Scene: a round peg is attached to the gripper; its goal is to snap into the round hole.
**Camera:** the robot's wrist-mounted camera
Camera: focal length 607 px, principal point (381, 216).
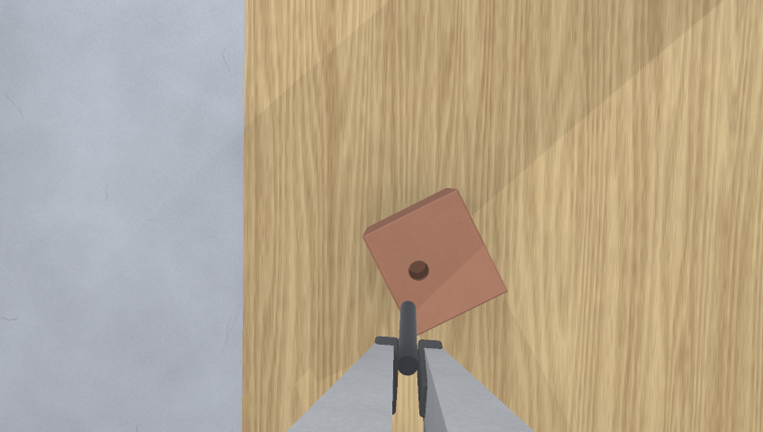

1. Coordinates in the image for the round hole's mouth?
(418, 271)
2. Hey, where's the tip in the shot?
(408, 308)
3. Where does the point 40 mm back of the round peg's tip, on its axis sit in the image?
(407, 352)
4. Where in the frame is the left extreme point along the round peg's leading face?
(400, 308)
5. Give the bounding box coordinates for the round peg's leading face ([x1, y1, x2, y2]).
[400, 300, 415, 315]
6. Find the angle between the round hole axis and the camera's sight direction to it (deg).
9°
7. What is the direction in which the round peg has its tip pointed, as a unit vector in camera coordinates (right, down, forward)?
[0.05, -0.12, 0.99]
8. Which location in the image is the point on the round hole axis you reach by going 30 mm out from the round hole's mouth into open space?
(423, 286)
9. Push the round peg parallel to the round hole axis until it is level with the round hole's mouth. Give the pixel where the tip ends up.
(407, 301)
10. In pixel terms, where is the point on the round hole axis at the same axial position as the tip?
(420, 276)
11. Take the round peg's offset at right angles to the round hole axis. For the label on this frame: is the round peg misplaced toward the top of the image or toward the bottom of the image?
Bottom
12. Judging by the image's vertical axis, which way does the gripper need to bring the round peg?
Up
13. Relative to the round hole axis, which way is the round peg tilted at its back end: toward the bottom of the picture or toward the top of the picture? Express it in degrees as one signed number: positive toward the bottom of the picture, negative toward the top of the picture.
4
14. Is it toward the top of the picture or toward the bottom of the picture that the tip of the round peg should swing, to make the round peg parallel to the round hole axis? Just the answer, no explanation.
down
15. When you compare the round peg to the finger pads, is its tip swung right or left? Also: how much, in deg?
right, 1°
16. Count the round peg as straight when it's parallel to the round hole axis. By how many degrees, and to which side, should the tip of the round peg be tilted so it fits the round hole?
2° to the left
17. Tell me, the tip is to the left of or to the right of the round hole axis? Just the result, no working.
left
